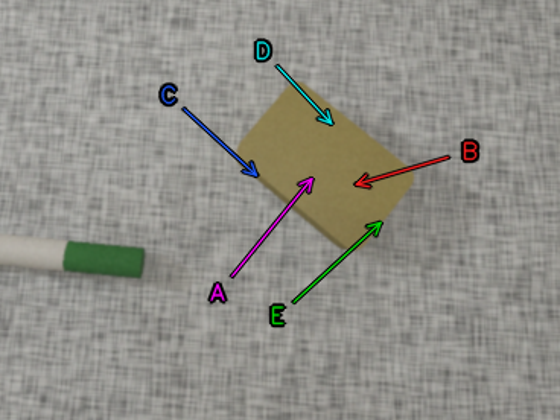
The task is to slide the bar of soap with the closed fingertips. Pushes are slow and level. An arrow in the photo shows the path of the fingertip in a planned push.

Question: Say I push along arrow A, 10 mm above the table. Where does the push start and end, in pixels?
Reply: From [232, 276] to [311, 178]

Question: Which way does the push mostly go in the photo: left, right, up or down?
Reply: up

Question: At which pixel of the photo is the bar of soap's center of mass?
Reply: [321, 166]

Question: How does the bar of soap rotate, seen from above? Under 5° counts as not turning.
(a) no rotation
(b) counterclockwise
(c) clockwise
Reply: a
